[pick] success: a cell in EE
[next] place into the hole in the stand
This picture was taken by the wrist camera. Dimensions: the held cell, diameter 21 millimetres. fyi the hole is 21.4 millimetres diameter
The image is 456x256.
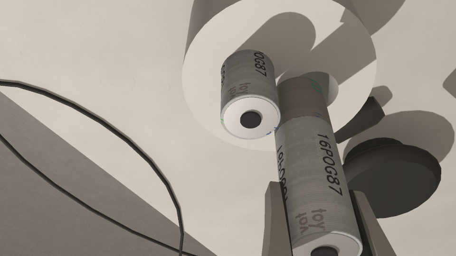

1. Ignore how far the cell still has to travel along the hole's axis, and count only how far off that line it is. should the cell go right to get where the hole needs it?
yes
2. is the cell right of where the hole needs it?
no
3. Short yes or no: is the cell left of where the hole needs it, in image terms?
Yes
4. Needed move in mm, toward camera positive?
-3 mm
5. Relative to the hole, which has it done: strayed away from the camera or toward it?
toward
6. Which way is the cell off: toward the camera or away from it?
Toward the camera, 3 mm.
